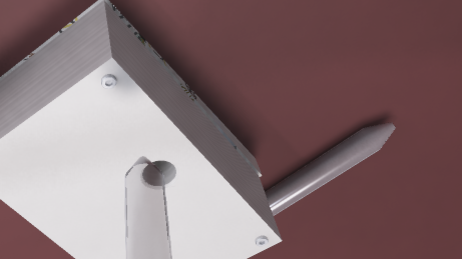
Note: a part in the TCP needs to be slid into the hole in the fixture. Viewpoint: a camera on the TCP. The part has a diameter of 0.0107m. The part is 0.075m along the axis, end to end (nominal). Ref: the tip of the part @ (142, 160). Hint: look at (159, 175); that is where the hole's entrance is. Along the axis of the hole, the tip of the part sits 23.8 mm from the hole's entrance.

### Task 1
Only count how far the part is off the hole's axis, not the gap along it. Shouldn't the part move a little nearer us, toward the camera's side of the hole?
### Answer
No
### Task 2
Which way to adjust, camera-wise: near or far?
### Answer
Far.
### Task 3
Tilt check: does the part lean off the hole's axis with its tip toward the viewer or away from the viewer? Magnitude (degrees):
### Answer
6° away
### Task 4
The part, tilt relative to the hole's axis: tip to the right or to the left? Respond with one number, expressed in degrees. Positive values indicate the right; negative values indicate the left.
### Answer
3
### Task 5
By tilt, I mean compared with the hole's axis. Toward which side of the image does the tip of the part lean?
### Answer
Right
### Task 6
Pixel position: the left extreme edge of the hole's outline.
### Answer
(142, 178)
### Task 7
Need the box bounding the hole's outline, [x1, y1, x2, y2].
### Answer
[142, 162, 176, 187]
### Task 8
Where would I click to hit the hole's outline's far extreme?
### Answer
(161, 187)
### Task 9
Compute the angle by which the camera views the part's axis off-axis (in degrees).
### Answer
34
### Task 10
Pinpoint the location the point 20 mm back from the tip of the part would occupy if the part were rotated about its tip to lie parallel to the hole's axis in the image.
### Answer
(151, 209)
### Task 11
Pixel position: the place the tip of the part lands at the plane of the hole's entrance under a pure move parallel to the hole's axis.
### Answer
(134, 111)
